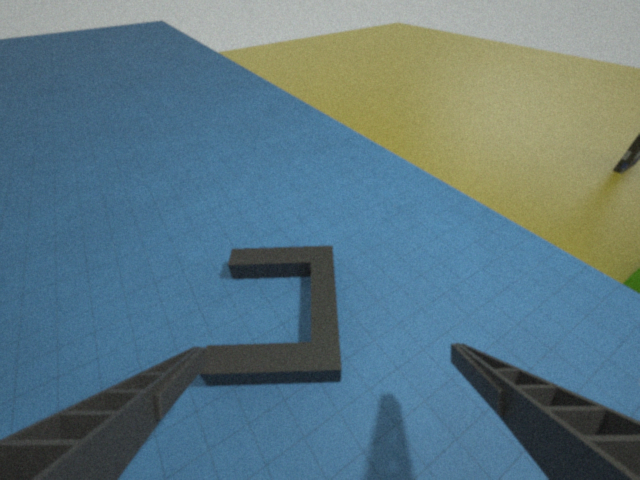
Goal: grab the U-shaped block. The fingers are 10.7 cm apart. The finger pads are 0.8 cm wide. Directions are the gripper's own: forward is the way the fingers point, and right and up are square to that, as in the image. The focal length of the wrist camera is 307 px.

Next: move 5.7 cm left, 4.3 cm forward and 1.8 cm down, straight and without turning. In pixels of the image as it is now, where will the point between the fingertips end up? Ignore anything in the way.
(230, 353)

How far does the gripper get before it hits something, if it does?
About 6.0 cm

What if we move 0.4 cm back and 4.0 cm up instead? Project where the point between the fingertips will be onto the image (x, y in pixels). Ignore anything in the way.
(325, 265)

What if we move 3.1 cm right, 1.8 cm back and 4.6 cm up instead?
(410, 252)

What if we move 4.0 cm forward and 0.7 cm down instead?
(327, 335)
